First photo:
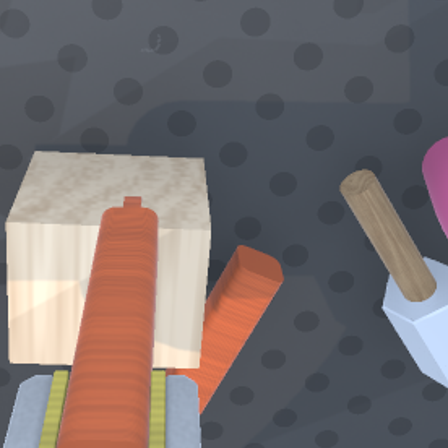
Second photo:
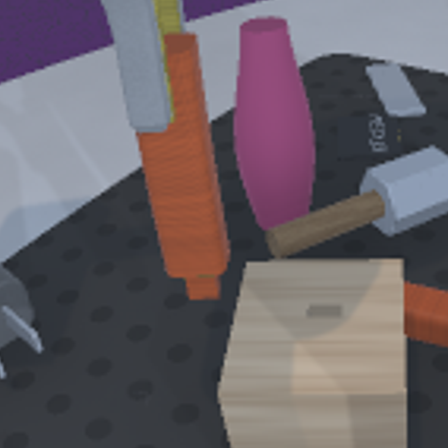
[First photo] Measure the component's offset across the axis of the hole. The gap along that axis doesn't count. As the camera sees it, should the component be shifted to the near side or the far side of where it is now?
the far side

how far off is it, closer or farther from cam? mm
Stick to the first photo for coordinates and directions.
closer, 26.3 mm
